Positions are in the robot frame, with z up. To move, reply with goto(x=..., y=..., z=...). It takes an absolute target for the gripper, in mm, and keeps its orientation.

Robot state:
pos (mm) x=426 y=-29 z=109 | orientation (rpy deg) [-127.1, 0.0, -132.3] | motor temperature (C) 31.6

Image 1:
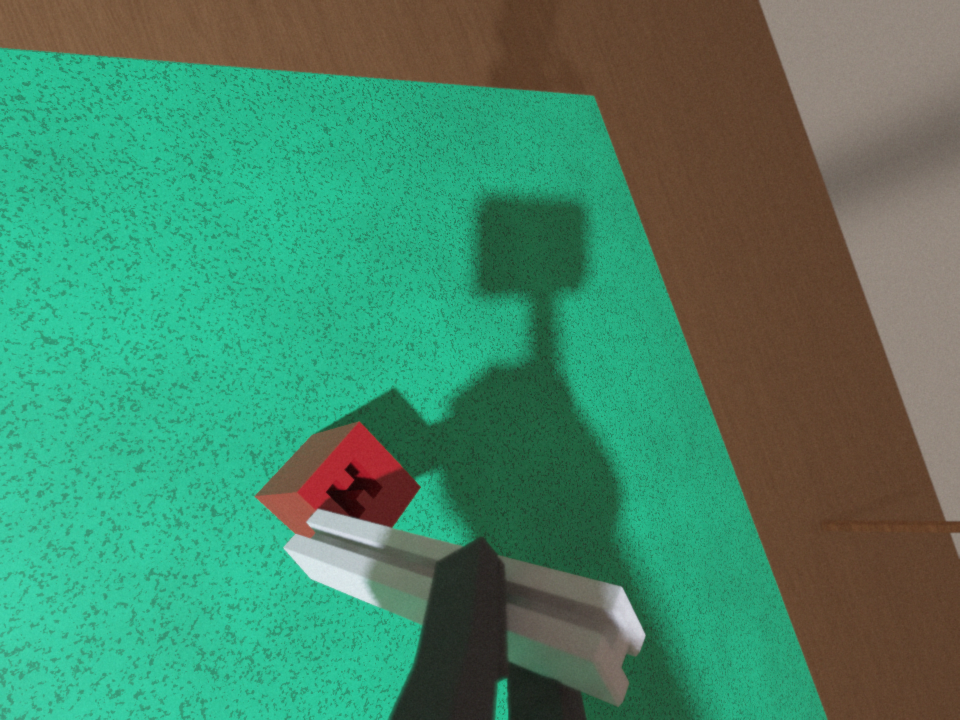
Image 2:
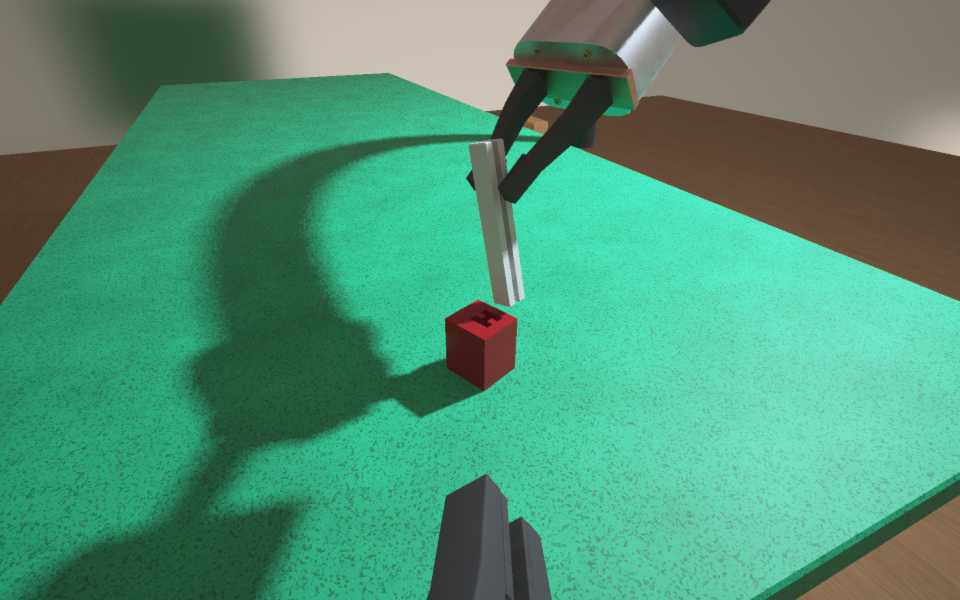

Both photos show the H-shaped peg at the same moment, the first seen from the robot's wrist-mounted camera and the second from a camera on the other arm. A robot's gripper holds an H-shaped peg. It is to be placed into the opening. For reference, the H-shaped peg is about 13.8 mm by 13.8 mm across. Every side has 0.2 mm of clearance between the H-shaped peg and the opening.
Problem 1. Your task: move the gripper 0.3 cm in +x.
goto(x=429, y=-29, z=109)

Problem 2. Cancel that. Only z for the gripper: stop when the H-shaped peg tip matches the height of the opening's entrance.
goto(x=426, y=-29, z=106)

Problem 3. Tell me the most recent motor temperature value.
31.6 C
